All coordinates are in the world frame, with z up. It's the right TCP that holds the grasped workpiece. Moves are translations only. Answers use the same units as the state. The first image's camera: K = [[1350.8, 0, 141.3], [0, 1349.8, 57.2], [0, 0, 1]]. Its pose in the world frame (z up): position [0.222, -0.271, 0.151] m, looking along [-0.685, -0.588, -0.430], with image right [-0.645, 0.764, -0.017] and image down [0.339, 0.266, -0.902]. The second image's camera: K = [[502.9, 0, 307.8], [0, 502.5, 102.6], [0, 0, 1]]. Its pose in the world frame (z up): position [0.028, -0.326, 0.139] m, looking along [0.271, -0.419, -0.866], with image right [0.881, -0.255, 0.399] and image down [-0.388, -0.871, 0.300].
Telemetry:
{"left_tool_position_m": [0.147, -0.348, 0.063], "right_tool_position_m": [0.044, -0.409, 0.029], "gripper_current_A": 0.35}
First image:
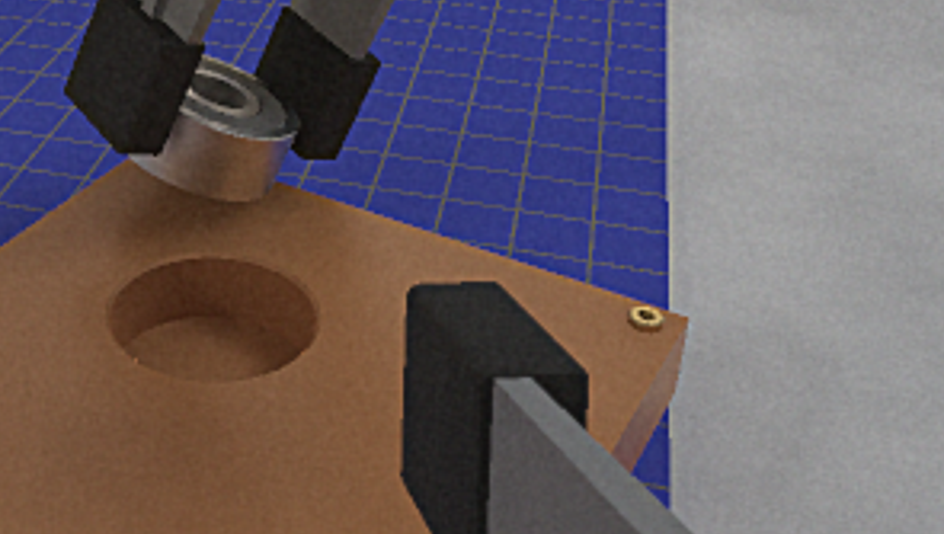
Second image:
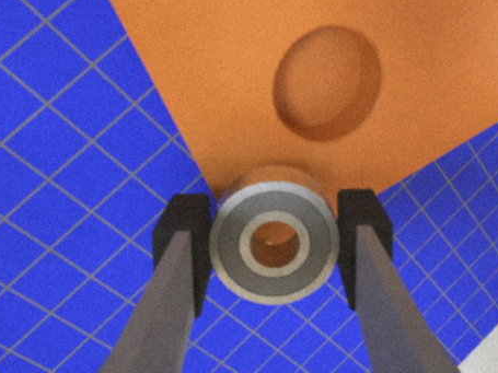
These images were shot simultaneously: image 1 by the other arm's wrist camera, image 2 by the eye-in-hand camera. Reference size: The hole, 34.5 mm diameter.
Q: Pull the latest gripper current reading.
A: 0.35 A
